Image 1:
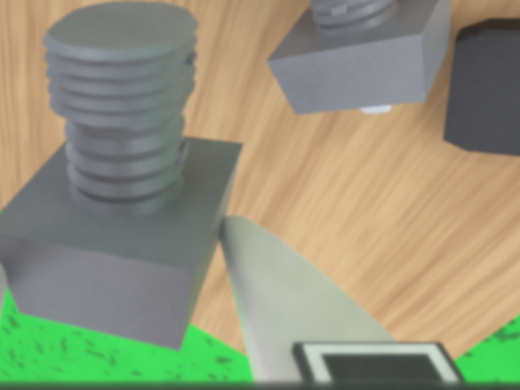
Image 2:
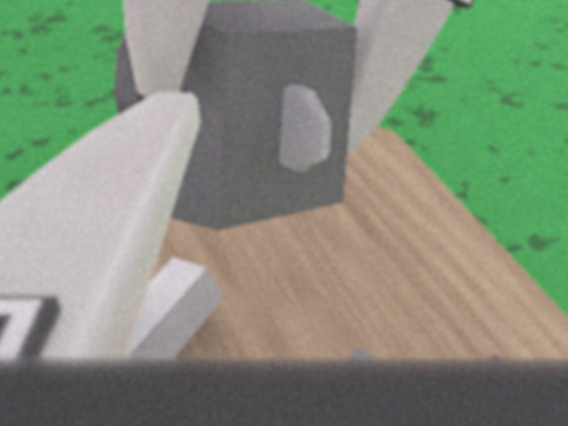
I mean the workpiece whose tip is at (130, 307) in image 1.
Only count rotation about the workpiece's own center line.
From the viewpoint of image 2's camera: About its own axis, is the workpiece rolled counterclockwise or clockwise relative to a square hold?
counterclockwise
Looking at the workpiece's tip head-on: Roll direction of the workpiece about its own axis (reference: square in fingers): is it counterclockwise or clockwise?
counterclockwise
